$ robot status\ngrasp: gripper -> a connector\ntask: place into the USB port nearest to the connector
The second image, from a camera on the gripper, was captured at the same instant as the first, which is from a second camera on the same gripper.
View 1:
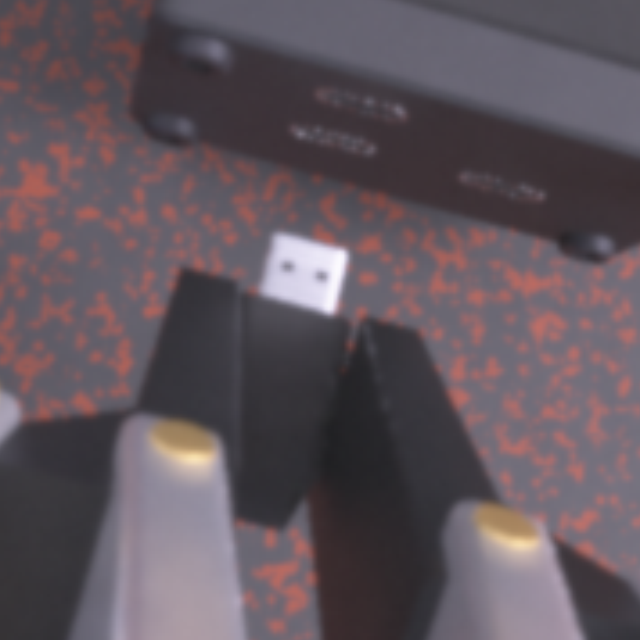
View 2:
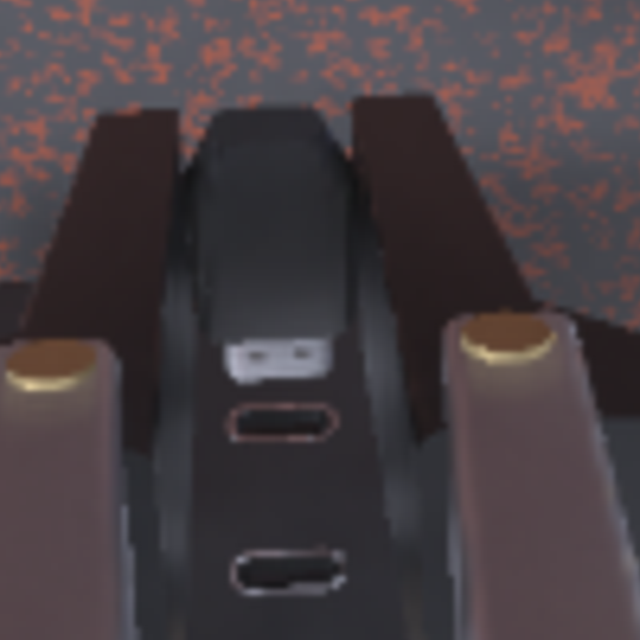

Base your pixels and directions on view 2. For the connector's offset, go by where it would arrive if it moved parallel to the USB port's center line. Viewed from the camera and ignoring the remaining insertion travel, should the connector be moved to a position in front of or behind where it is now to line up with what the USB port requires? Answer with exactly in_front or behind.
behind
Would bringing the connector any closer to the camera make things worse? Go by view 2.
Yes
